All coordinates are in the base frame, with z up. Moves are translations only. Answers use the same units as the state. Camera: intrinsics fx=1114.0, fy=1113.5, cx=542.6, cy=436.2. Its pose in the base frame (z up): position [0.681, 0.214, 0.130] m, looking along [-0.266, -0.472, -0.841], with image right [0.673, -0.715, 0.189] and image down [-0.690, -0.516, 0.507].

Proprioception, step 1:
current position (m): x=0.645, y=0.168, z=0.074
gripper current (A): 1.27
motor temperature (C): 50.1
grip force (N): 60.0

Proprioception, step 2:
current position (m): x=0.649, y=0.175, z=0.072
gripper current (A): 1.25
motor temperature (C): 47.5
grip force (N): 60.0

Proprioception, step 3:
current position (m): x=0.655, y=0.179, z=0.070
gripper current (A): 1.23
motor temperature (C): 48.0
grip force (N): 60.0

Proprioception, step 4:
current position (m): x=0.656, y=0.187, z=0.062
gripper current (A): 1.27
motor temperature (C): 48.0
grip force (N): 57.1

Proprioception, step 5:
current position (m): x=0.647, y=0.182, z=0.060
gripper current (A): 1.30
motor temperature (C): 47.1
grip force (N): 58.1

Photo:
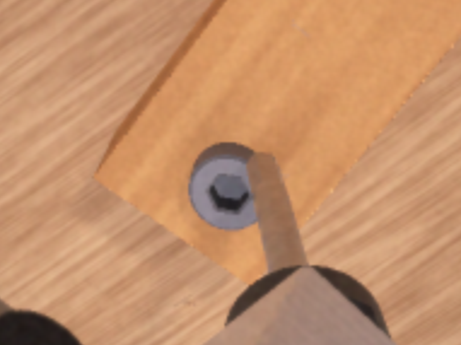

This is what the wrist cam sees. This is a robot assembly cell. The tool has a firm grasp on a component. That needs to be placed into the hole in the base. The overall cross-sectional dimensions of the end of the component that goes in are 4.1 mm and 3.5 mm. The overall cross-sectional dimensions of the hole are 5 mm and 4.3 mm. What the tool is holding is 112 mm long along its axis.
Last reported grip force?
58.1 N
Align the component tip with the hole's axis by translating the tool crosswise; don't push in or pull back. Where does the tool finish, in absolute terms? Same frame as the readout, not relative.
x=0.640, y=0.182, z=0.060
